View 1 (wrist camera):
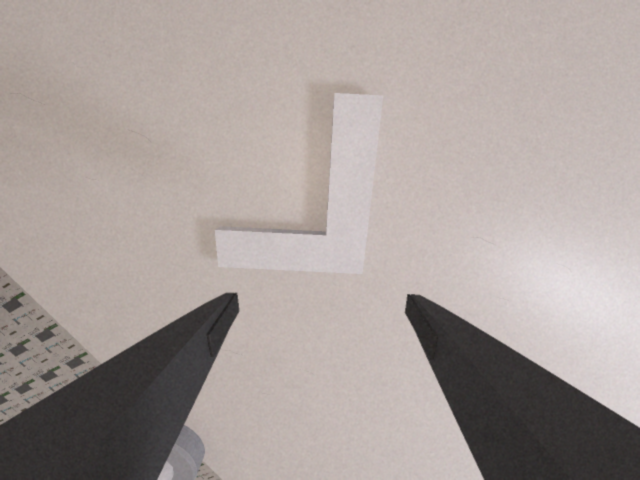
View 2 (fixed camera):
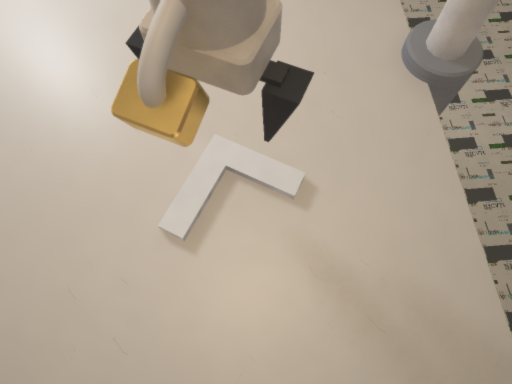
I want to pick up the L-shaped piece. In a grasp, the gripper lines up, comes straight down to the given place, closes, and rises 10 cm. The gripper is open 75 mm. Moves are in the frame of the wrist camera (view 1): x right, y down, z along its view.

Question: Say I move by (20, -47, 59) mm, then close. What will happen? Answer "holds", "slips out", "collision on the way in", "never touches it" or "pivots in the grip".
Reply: holds

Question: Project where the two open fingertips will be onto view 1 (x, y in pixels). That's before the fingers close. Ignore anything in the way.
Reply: (296, 212) and (402, 213)
